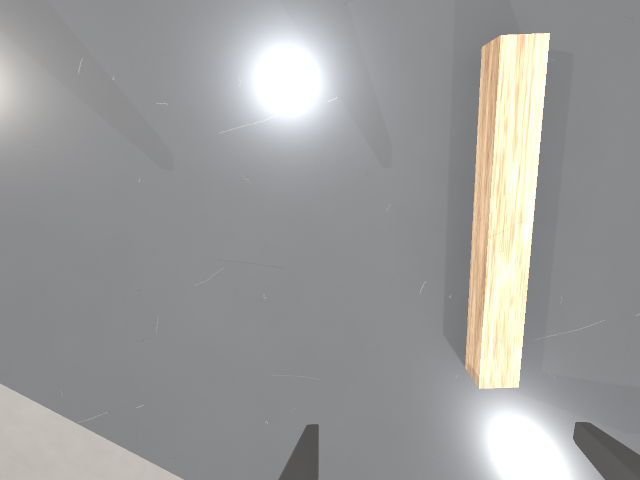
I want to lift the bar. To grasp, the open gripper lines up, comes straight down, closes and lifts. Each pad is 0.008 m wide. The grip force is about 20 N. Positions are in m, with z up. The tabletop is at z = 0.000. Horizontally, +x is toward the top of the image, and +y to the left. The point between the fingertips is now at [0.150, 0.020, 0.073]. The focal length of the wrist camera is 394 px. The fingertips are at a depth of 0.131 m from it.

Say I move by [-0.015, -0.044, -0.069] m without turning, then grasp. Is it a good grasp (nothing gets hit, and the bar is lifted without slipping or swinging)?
Yes
